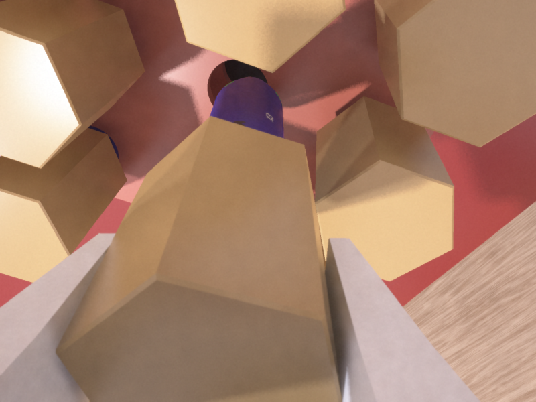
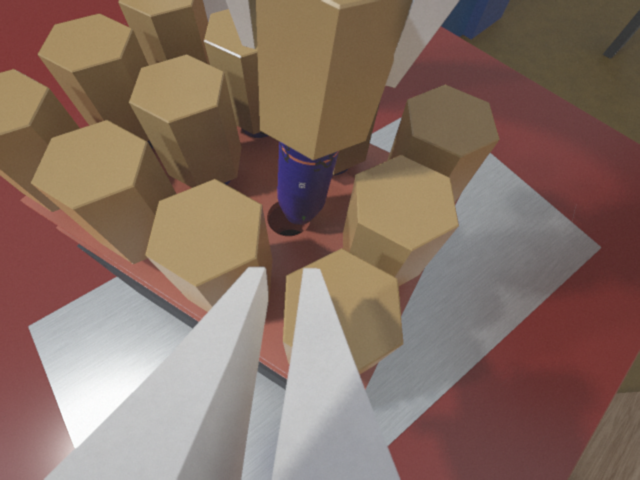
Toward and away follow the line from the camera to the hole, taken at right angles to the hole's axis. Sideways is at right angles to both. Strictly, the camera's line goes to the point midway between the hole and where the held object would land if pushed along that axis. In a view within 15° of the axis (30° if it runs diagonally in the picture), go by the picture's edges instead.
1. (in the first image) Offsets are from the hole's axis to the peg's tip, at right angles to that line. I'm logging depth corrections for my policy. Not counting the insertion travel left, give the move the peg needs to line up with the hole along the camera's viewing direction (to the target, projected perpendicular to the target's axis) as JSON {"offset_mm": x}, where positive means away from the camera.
{"offset_mm": 2.5}
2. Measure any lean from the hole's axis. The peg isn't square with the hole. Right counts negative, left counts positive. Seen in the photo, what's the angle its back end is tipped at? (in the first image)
-4.4°
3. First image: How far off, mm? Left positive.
-5.3 mm
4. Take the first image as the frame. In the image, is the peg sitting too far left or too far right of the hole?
Right
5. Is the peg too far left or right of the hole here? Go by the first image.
right
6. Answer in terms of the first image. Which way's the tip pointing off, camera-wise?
Away from the camera.
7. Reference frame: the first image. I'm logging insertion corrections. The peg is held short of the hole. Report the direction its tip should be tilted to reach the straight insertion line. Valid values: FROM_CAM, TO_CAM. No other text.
TO_CAM
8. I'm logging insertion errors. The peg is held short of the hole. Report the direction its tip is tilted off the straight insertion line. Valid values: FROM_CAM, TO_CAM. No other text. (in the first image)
FROM_CAM
